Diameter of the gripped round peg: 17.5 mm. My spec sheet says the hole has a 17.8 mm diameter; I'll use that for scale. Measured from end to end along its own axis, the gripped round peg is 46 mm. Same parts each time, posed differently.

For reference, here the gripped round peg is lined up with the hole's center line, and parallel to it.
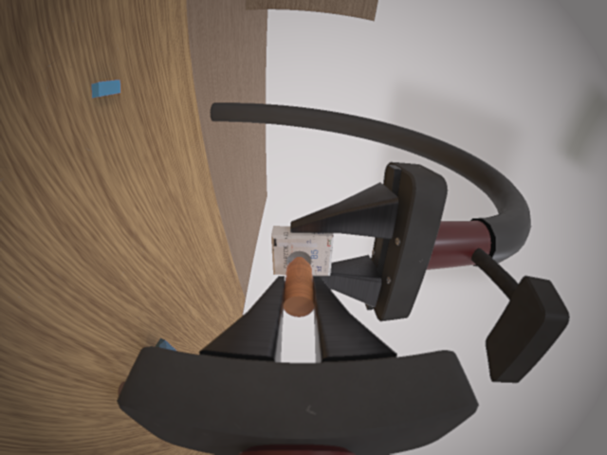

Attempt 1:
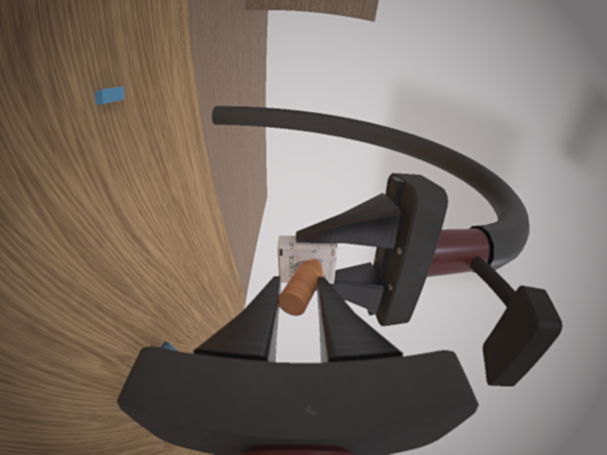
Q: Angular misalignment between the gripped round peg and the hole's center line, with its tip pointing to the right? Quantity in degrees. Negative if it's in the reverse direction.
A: 20
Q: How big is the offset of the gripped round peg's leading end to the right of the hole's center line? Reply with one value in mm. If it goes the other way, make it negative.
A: 8
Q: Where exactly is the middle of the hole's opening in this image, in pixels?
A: [304, 270]
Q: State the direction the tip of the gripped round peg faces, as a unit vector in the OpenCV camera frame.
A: [0.34, -0.40, 0.85]
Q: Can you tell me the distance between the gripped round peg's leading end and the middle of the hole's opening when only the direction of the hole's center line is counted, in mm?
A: 3 mm

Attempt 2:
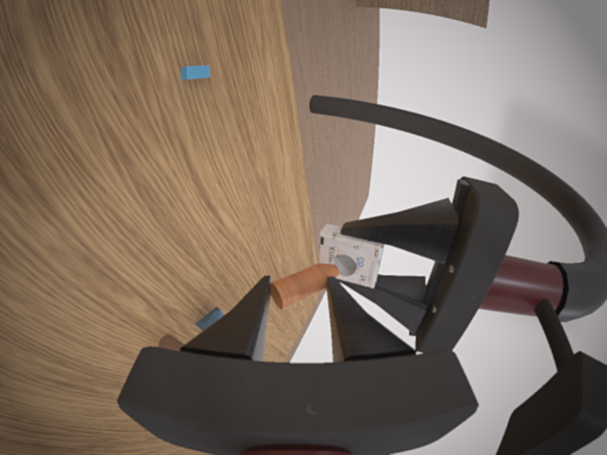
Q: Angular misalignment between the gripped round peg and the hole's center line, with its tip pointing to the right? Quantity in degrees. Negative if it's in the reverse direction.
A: 30
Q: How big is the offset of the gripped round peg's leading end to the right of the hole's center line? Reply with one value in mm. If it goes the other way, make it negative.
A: -4
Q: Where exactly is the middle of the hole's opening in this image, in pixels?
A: [343, 265]
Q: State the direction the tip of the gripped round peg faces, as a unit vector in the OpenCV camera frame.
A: [0.83, -0.27, 0.48]
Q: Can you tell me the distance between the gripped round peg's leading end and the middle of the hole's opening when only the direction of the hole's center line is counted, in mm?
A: 3 mm

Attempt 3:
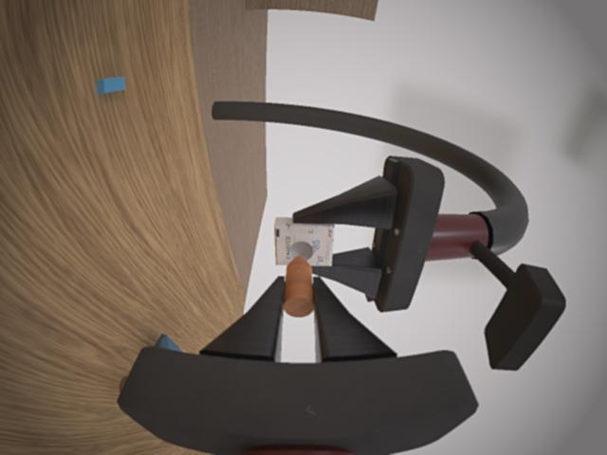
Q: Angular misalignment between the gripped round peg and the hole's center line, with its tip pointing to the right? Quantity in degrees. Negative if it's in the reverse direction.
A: 0
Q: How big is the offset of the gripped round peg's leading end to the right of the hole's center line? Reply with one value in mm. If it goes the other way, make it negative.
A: -2
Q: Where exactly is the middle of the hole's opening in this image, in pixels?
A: [301, 251]
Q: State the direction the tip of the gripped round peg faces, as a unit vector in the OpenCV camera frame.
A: [-0.01, -0.48, 0.88]
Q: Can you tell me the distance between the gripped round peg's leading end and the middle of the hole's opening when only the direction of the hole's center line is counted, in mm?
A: 8 mm

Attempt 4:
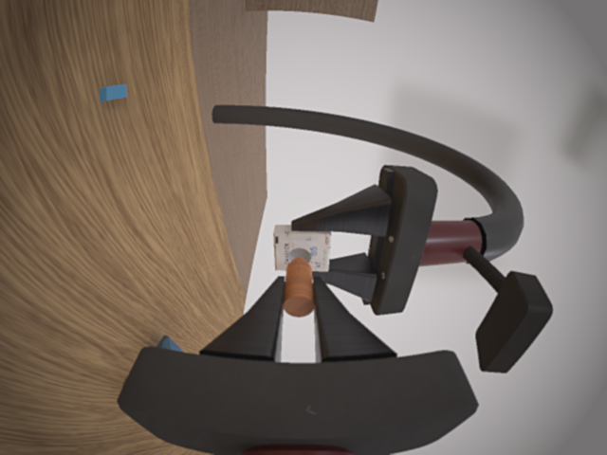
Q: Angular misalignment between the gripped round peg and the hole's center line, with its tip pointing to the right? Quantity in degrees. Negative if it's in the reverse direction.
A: 0
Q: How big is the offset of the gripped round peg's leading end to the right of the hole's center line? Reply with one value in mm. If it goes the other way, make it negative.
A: 0
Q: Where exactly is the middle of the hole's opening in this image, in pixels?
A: [299, 257]
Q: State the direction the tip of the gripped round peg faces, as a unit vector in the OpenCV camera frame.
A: [-0.01, -0.45, 0.89]
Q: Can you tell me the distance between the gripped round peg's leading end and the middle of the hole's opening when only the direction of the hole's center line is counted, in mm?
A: 12 mm

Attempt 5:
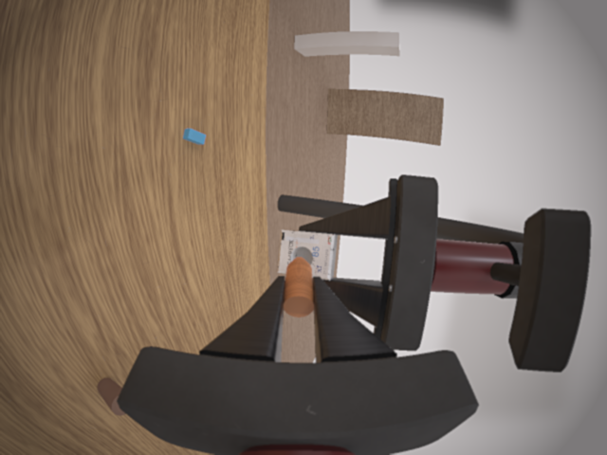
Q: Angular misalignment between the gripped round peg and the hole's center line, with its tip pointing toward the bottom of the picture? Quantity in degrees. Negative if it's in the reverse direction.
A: -34
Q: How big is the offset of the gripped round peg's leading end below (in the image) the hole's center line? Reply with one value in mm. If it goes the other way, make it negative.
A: 2
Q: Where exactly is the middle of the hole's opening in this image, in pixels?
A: [301, 258]
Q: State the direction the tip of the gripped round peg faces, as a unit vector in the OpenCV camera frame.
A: [-0.01, -0.45, 0.89]
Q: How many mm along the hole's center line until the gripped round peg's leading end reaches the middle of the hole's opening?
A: Can't tell exactly from this far: about 5 to 25 mm. A closer look would help.

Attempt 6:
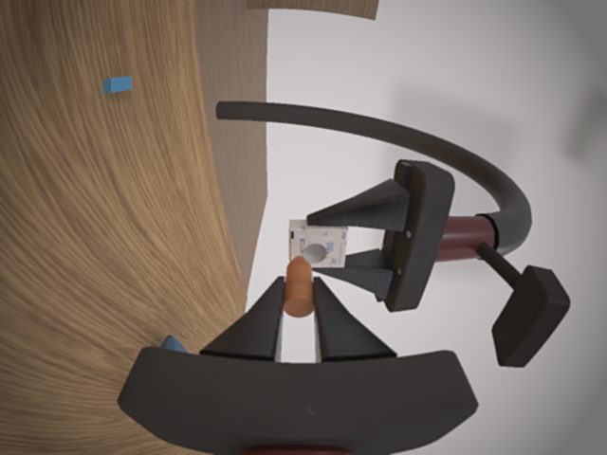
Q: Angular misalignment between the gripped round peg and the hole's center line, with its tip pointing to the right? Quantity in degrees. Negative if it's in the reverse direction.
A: 0
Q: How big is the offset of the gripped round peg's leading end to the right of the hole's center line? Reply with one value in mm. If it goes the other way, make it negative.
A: -12
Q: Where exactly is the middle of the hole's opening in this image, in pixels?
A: [315, 253]
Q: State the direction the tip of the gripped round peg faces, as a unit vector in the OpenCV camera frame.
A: [-0.01, -0.49, 0.87]
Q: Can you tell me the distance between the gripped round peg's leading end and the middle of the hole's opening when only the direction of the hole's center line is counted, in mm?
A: 9 mm
